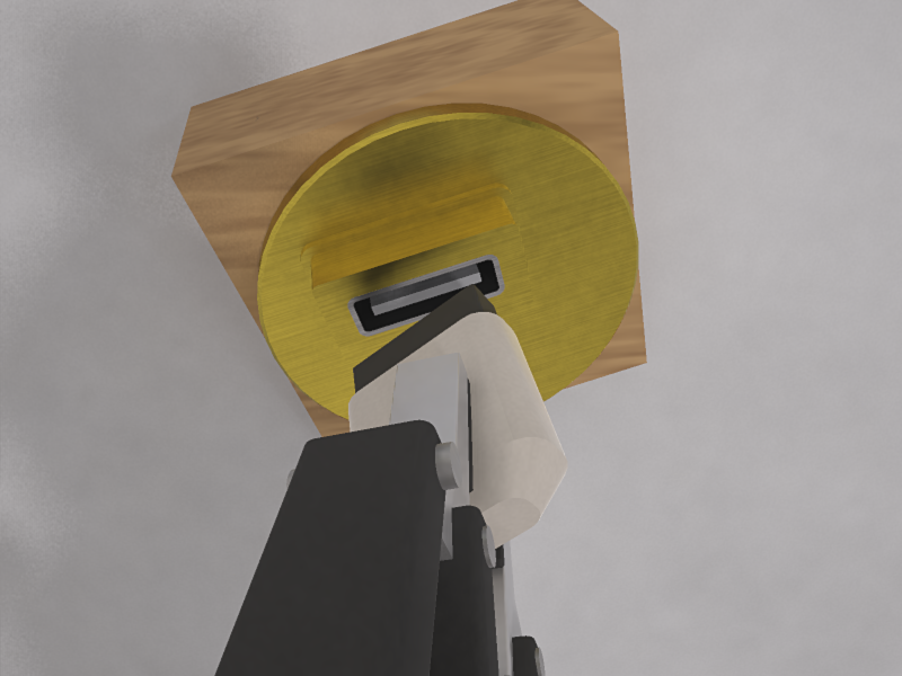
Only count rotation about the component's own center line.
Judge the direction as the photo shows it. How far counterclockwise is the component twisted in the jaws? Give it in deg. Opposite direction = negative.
20.6
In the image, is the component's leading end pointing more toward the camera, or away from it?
away
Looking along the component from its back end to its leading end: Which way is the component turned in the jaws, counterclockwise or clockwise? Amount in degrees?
counterclockwise, 20.6 degrees
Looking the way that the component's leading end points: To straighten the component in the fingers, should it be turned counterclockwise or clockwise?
clockwise
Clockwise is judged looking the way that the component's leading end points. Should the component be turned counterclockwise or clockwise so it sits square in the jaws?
clockwise
